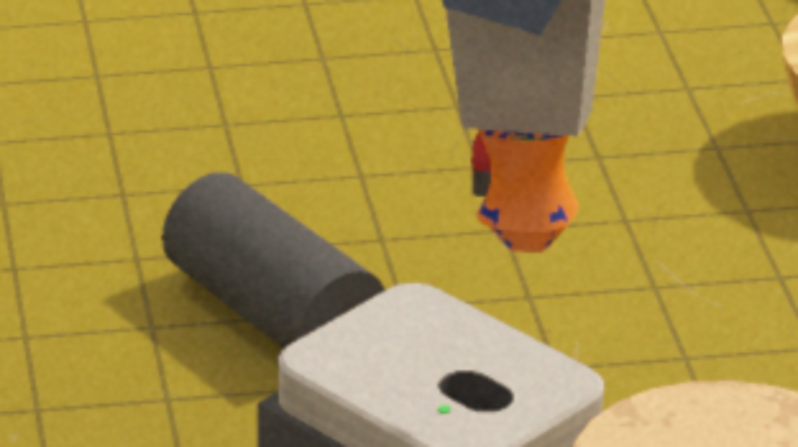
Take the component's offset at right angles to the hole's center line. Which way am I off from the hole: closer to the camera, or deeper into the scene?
Deeper into the scene.
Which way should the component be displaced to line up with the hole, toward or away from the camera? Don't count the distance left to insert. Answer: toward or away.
toward
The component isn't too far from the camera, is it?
Yes, it is.
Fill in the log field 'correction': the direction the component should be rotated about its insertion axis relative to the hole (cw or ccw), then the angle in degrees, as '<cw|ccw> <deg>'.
cw 27
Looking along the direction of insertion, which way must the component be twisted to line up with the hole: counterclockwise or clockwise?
clockwise
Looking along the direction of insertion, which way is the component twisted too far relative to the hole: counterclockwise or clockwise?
counterclockwise
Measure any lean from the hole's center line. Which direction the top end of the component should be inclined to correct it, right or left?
It should be inclined to the right.
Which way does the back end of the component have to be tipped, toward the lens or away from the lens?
Toward the lens
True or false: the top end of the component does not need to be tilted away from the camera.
True
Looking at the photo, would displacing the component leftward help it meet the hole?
Yes
